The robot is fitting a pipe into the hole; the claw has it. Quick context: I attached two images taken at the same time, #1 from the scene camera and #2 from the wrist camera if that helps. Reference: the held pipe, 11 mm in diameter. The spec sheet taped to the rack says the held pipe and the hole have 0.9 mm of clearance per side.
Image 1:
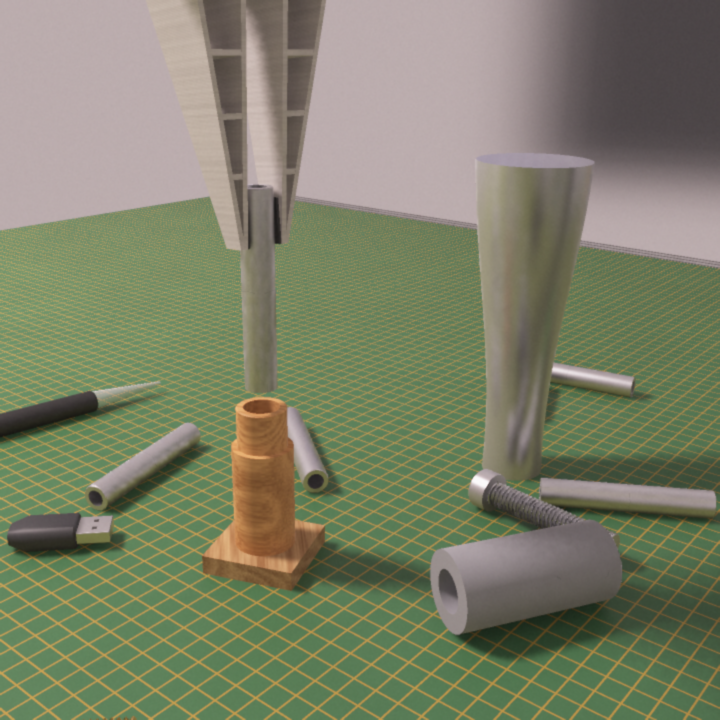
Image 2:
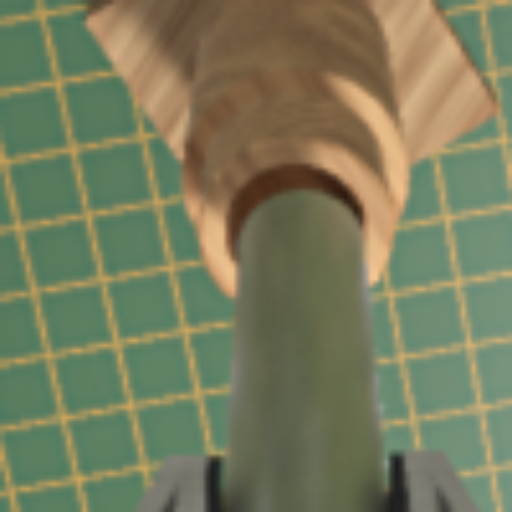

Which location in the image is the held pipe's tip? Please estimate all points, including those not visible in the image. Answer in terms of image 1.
(261, 387)
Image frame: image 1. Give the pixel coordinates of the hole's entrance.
(261, 406)
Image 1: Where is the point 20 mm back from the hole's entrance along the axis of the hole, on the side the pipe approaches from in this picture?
(260, 350)
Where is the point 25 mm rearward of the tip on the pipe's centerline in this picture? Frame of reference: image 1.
(259, 315)
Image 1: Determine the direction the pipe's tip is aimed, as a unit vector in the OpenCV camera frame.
[-0.01, 0.94, 0.34]
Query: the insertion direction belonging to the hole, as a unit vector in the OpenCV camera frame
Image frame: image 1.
[-0.01, 0.94, 0.34]
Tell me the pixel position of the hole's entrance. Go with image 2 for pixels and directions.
(295, 230)
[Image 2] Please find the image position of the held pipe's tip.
(301, 250)
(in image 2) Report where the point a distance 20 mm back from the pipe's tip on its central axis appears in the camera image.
(303, 342)
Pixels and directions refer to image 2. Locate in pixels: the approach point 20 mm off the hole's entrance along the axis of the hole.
(296, 316)
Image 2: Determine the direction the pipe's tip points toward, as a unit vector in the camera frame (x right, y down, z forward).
[-0.04, -0.28, 0.96]
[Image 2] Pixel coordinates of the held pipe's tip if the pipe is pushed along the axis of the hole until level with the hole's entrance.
(301, 220)
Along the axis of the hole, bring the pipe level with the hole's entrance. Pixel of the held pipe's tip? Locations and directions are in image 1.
(261, 407)
